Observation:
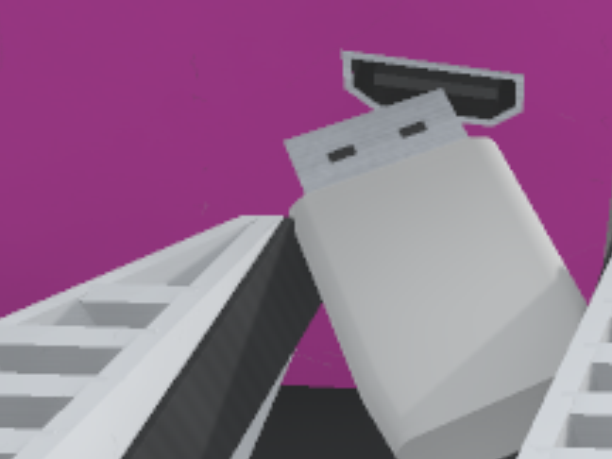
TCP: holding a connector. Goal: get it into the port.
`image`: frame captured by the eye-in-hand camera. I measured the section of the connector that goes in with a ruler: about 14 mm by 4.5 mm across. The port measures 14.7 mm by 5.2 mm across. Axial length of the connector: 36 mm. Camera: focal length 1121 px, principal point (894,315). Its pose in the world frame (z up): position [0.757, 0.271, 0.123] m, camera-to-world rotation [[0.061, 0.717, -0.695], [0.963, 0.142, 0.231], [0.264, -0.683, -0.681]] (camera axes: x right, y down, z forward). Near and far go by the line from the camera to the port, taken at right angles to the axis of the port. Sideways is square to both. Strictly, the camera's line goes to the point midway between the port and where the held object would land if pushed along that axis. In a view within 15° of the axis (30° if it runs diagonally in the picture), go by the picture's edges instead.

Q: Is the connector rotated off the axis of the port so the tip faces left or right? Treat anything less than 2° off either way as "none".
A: left

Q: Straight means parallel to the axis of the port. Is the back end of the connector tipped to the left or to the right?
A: right

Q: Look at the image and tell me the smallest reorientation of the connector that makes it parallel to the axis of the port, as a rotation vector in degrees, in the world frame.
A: [0, 0, -24]

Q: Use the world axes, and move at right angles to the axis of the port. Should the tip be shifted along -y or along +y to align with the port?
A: +y

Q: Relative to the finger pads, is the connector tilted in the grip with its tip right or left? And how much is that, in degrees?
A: left, 34°

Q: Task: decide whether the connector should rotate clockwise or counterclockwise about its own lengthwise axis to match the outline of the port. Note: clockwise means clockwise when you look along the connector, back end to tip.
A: clockwise

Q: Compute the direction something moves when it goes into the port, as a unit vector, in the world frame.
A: [-1.00, -0.09, 0.00]

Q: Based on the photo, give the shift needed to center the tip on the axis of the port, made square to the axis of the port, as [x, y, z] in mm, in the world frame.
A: [-0.4, 4.5, -0.3]

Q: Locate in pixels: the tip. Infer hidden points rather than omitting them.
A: (371,130)

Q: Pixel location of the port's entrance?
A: (435,91)

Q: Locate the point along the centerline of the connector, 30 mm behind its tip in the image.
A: (485,365)

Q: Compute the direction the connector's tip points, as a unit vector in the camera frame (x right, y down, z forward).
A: [-0.53, -0.69, 0.49]

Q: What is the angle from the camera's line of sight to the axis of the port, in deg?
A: 37°

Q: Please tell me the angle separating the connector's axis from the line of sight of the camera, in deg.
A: 40°

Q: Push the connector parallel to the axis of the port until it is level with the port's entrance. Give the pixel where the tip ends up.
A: (384,82)

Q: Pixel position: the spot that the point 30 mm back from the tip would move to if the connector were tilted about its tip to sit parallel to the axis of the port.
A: (302,383)
